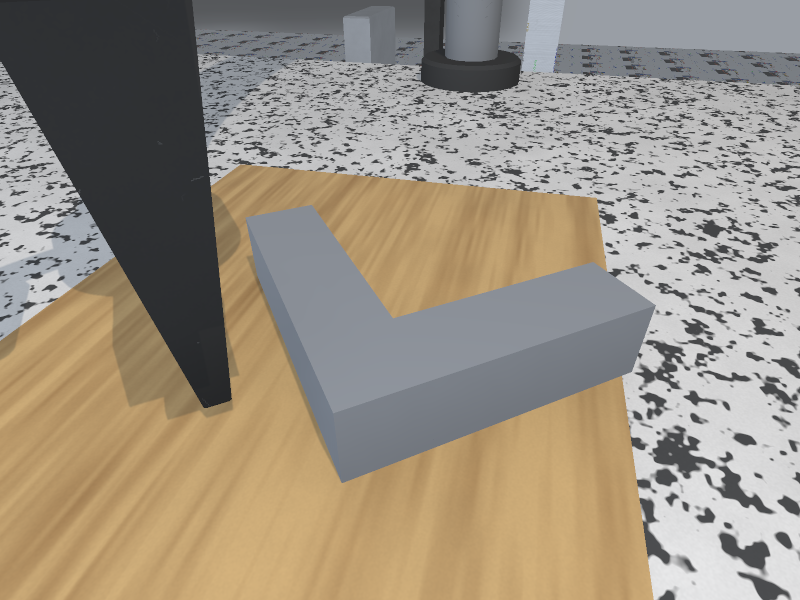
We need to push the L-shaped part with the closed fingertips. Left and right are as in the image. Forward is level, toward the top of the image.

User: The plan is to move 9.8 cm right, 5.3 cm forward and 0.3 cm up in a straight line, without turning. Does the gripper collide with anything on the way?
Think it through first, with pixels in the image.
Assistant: Path of the gripper's tip: [216, 394] to [531, 278]
Height above the table: 0.8 cm to 1.1 cm
After 1.9 cm, a finger hits the L-shaped part at [298, 332].
Answer: Yes
